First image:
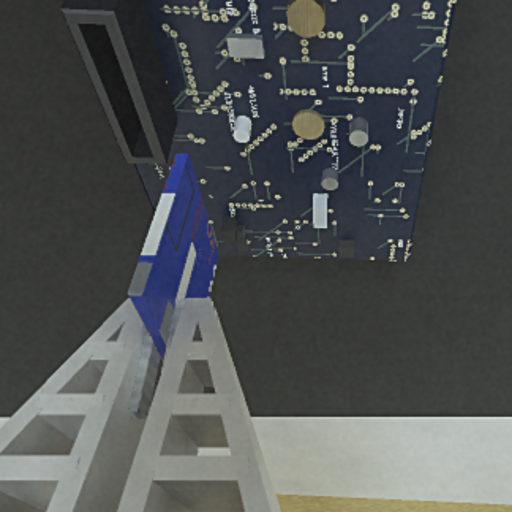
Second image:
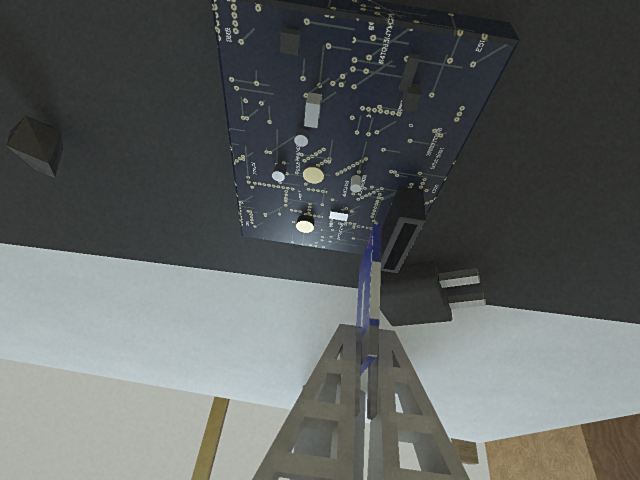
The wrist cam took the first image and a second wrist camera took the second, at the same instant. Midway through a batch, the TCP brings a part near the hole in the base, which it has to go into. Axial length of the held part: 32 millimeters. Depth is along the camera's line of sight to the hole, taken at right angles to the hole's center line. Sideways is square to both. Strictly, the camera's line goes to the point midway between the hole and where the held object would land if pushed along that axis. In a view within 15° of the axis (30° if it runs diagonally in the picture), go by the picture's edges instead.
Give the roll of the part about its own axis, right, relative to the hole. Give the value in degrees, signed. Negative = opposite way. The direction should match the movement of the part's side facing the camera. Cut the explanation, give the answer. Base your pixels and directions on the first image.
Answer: -3

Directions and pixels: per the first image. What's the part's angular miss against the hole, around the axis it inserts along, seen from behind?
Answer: 3 degrees counterclockwise

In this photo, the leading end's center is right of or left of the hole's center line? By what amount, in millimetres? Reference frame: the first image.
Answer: right, 17.4 mm

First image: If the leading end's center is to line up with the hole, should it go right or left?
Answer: left

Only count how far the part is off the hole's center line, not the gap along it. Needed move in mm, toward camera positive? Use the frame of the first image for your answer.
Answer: 7.1 mm

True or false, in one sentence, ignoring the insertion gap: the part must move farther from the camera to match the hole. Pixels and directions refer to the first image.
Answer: False, it must not move farther from the camera.

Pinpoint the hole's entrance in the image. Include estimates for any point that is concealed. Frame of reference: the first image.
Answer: (120,98)

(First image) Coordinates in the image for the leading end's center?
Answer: (199,208)

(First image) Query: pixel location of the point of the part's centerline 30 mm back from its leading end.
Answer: (164,336)

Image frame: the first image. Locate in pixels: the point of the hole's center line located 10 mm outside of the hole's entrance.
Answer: (106,137)

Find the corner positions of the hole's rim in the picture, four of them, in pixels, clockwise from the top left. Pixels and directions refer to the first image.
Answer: (77,23), (105,24), (154,157), (132,157)

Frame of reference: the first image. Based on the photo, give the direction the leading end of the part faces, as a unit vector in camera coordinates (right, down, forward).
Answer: [0.01, -0.81, 0.59]

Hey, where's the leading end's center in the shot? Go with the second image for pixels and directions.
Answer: (369,247)

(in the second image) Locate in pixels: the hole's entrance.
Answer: (398,248)

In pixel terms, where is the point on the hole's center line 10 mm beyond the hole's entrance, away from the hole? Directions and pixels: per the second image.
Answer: (399,274)

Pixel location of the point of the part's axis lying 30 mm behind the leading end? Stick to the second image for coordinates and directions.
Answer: (364,357)

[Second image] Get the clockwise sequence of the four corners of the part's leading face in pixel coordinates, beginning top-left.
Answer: (373,223), (381,224), (366,267), (359,266)

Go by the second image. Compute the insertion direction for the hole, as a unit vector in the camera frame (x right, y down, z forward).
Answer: [0.11, -0.79, 0.61]

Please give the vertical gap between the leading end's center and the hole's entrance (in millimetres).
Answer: 12.1 mm

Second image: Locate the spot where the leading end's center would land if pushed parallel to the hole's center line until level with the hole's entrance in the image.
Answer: (370,215)

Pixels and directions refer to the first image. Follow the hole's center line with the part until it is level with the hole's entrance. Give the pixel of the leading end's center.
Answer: (208,163)
